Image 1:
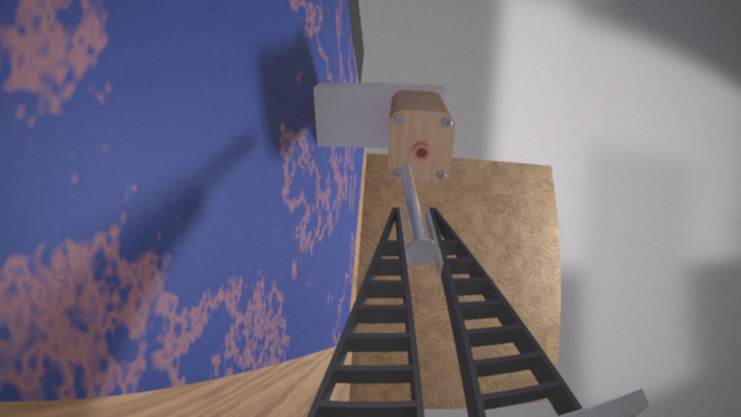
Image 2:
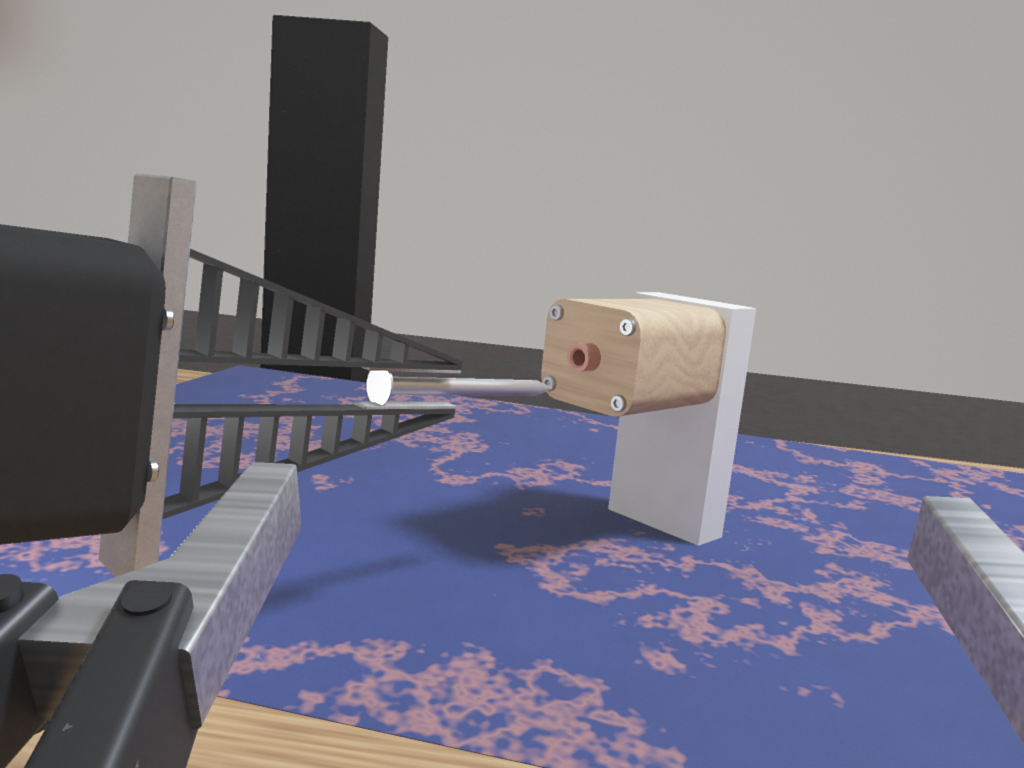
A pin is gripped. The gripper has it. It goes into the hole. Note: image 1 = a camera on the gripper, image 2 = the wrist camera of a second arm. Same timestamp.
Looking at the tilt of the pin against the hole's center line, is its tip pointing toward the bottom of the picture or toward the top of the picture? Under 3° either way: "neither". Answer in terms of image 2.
Down
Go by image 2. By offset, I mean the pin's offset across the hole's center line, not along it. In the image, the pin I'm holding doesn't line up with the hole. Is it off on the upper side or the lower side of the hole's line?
lower
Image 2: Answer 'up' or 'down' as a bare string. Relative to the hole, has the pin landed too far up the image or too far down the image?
down
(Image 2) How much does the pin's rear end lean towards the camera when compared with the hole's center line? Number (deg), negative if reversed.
1
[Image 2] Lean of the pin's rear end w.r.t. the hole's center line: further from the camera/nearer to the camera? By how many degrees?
Nearer, 1°
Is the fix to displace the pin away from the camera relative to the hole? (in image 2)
No
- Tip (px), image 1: (403, 161)
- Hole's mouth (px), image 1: (421, 153)
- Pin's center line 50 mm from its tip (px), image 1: (414, 214)
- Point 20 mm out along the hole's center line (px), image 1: (423, 169)
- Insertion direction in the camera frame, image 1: [0.09, -0.55, 0.83]
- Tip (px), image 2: (551, 388)
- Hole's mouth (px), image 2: (577, 357)
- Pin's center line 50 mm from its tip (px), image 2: (440, 386)
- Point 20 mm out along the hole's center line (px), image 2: (538, 360)
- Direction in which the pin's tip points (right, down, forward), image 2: [0.72, 0.02, 0.70]
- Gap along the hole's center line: 12.0 mm
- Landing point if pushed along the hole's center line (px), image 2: (574, 385)
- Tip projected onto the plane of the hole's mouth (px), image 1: (403, 152)
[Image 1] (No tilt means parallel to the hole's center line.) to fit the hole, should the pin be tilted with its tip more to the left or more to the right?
right
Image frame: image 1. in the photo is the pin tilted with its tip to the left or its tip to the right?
left
